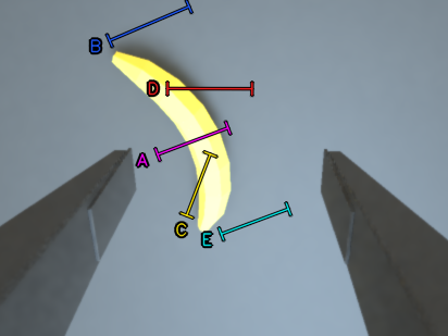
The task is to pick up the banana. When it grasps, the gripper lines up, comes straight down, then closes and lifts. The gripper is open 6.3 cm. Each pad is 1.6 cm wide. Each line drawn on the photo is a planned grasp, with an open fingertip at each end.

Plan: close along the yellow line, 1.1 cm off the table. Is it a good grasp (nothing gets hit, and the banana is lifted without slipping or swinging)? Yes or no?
No
